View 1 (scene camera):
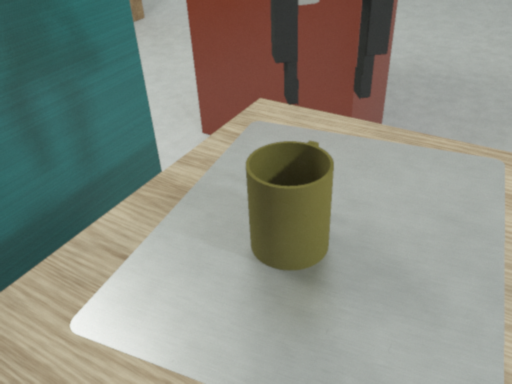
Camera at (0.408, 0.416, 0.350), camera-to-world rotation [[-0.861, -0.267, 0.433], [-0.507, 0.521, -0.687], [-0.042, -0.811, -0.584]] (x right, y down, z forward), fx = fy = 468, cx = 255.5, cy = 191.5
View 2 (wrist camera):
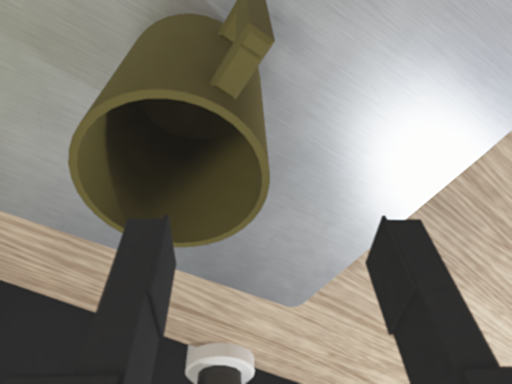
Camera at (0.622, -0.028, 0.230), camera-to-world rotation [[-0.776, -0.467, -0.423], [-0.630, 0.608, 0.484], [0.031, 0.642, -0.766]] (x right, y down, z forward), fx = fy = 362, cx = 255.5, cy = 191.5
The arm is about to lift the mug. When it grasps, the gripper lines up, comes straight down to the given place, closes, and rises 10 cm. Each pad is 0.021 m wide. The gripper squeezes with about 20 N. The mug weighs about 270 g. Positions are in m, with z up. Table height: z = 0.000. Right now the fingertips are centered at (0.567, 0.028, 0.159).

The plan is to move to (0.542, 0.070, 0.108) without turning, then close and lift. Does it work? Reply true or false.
false
